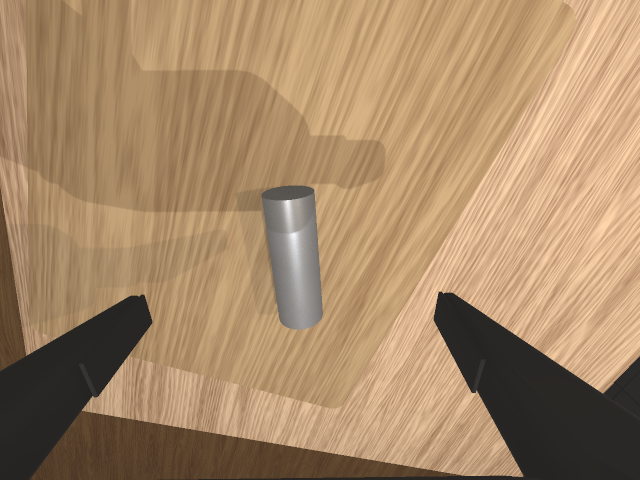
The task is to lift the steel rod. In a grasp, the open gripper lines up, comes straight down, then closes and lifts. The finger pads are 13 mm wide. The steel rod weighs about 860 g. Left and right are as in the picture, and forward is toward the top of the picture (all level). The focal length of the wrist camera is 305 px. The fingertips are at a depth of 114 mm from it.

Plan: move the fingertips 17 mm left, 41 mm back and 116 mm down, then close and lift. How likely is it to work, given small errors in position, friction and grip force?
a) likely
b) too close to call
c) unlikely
a
